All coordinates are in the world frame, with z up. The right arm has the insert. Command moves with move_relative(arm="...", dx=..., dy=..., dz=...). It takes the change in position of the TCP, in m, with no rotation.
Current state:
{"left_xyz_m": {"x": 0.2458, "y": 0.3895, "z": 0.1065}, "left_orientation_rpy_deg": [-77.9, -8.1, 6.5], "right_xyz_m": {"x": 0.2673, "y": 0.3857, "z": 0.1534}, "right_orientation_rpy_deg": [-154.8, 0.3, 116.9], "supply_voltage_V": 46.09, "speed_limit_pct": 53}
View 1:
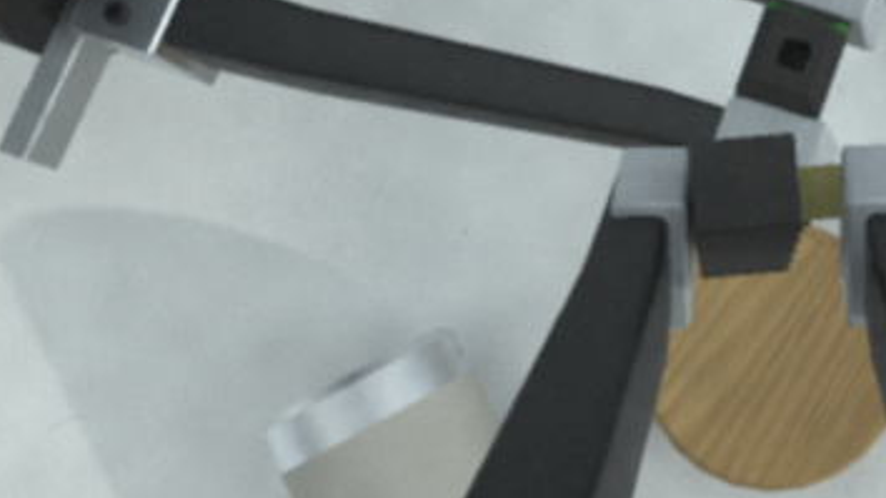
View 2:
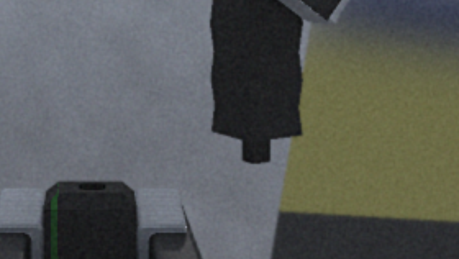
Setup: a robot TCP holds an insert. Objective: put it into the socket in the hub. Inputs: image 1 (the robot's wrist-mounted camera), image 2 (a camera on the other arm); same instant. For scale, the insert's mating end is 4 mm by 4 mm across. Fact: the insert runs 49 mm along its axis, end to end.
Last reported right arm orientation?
[-154.8, 0.3, 116.9]
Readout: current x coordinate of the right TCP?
0.2673 m
